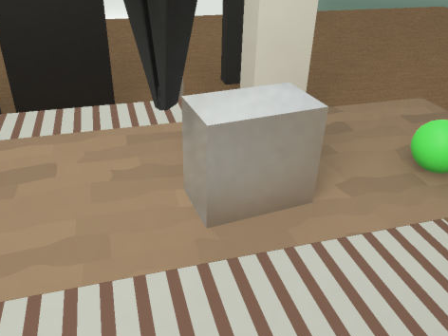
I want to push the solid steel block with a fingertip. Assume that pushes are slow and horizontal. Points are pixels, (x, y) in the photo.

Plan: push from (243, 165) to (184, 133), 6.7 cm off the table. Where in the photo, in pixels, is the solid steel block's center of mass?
(249, 151)

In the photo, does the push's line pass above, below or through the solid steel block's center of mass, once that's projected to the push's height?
Below it

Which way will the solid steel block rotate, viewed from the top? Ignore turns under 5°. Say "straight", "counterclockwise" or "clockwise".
clockwise
